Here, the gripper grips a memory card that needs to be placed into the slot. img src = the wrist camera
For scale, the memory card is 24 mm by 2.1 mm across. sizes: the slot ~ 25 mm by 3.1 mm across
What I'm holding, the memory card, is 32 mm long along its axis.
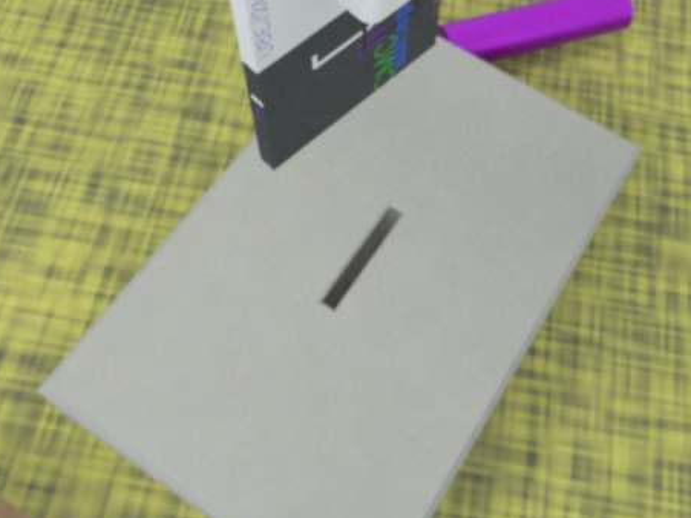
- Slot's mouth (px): [363, 255]
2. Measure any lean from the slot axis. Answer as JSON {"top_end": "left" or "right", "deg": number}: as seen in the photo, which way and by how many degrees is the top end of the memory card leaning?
{"top_end": "left", "deg": 2}
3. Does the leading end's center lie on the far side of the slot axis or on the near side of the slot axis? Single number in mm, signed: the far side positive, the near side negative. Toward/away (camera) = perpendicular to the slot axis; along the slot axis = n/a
-17
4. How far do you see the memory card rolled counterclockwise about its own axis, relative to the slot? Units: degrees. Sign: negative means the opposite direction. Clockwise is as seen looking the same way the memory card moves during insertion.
-13
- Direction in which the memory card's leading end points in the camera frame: [-0.04, 0.51, 0.86]
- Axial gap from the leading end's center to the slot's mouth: 81 mm
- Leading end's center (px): [351, 99]
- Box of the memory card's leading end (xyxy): [260, 35, 435, 171]
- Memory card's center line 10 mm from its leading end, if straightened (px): [355, 44]
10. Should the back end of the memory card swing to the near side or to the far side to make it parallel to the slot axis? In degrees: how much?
Near side, 2 deg
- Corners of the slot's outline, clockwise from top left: [390, 204], [403, 212], [334, 309], [321, 300]
